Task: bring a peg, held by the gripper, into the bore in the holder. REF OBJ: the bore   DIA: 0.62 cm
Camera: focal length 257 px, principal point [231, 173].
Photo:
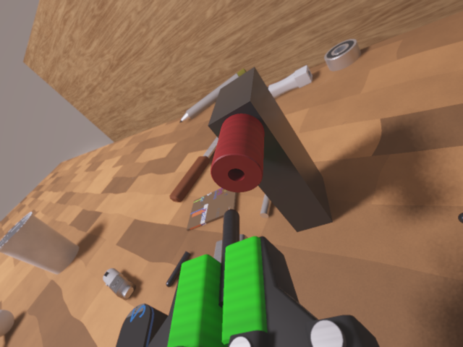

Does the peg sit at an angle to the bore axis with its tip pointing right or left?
left
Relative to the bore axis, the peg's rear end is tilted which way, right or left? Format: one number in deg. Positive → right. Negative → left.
5
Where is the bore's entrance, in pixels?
[236, 175]
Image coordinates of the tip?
[231, 210]
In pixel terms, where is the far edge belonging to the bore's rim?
[235, 181]
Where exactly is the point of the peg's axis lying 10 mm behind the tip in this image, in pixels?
[231, 238]
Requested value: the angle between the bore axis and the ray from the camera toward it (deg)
43
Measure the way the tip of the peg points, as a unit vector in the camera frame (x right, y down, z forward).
[0.02, -0.67, 0.74]
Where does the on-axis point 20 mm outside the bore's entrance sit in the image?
[229, 219]
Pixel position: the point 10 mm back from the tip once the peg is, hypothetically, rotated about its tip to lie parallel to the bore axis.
[227, 238]
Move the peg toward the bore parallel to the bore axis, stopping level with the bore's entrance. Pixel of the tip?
[236, 174]
